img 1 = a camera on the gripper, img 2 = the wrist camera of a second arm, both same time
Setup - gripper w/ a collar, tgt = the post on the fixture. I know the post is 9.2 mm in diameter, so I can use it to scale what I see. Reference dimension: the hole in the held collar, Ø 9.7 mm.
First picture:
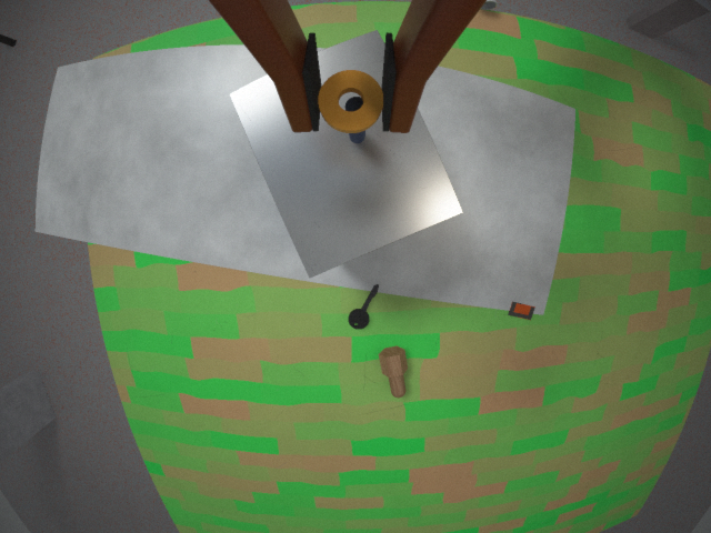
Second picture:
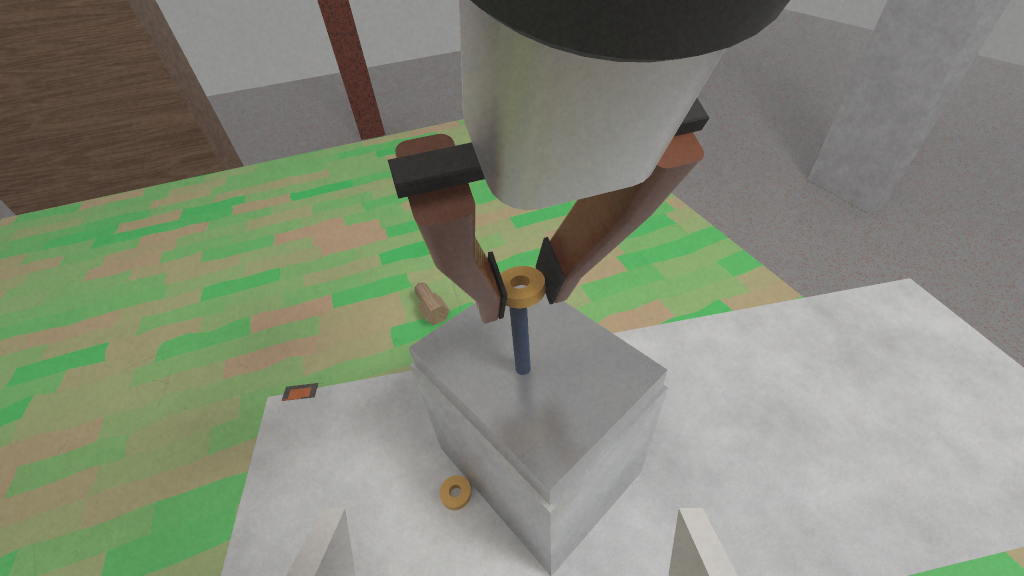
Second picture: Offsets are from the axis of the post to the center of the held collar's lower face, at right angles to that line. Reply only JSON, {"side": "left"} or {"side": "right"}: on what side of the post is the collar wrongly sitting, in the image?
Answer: {"side": "right"}
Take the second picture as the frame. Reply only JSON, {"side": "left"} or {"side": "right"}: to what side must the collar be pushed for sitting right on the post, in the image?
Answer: {"side": "left"}
